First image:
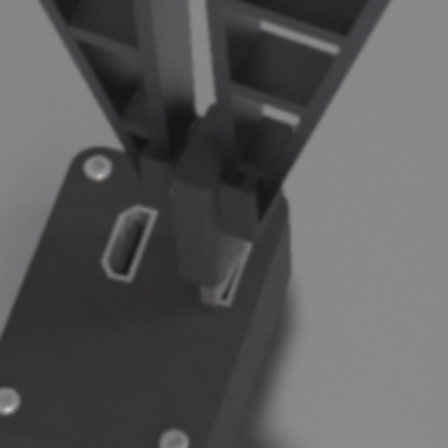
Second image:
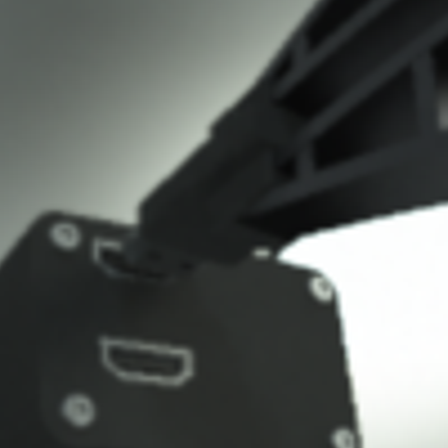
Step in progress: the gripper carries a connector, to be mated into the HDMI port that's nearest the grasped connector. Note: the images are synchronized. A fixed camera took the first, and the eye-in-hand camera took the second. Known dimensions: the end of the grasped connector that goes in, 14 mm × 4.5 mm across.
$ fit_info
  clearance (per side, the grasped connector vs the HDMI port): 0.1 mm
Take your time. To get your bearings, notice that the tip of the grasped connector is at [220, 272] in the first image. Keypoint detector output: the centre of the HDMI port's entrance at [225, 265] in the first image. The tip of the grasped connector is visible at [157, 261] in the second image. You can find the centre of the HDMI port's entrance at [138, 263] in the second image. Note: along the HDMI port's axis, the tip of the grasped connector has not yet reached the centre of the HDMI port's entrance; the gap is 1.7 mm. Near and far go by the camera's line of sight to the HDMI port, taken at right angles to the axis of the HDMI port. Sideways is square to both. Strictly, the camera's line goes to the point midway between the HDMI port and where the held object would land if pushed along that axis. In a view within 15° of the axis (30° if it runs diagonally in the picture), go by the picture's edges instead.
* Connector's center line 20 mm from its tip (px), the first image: [215, 210]
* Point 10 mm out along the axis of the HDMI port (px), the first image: [222, 235]
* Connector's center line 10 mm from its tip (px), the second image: [190, 232]
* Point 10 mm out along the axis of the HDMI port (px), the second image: [169, 234]
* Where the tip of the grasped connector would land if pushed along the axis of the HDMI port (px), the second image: [152, 265]
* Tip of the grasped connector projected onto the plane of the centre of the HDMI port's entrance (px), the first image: [221, 277]

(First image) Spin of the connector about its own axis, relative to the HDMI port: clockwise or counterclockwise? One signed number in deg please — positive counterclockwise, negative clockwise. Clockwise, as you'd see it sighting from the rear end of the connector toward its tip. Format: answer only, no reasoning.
-7

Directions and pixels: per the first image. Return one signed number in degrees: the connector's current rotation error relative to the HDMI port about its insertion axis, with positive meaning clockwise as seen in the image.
7

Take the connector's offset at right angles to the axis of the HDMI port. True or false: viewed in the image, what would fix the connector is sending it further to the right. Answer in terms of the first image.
True

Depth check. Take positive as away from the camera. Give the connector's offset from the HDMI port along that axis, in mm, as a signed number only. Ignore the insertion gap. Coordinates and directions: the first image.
-2

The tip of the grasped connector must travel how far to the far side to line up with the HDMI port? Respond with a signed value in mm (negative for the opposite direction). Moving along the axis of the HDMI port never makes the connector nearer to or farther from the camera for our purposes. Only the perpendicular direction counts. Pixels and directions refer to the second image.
-2
